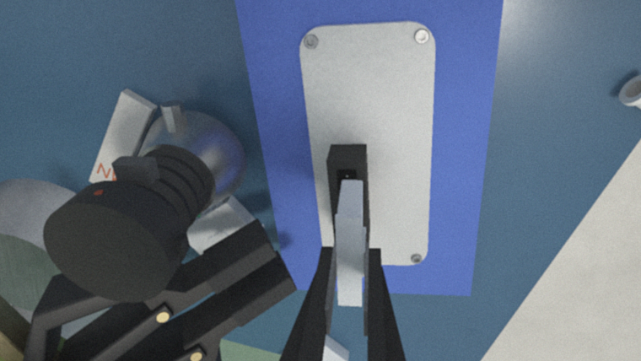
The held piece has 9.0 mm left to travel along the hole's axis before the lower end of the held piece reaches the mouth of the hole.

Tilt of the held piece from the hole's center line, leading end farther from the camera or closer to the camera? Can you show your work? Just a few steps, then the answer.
If it were straight, the held piece would be seen about 39° from end-on
It's seen about 36° from end-on
Its tail end leans 39 - 36 = 3° closer to the camera, so its leading end points farther from the camera
=> farther
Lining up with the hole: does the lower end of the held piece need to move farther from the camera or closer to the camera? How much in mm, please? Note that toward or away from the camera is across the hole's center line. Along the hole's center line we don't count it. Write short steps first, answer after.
Leading end at (352, 219), hole at (348, 206)
Gap along the axis ≈ 9.0 mm
Pushed straight in, it lands at (354, 206)
Its miss has a component of 0.7 px closer to the camera
Scale that way ≈ 1.82 px/mm
Offset = 0.7 / 1.82 = 0.4 mm
=> farther, 0.4 mm
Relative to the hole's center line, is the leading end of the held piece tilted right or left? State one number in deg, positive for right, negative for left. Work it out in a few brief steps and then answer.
Leading end at (352, 219)
20 mm back along its center line: (350, 252)
If it were straight, that would be at (348, 253)
The difference has a component of 1.3 px right
At about 2.67 px/mm, that's 1.3 / 2.67 = 0.5 mm
Its tail end leans asin(0.5 / 20) = 1° that way, so its leading end points left
=> -1
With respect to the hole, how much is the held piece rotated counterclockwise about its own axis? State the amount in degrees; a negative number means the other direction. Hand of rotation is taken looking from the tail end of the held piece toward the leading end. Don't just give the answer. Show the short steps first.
Across its leading end, its midline runs from (342, 219) to (362, 220)
Matched to the hole, that would run from (342, 219) to (362, 219)
So it's rolled about 2° clockwise
=> -2
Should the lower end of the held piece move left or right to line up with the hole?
left
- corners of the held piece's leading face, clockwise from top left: (341, 179), (362, 180), (362, 256), (343, 255)
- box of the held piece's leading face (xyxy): [341, 179, 362, 256]
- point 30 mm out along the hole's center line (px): (341, 255)
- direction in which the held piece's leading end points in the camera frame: [0.08, -0.40, 0.91]
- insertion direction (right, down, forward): [0.11, -0.44, 0.89]
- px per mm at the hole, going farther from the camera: 1.8
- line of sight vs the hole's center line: 37 degrees
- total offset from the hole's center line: 2.5 mm
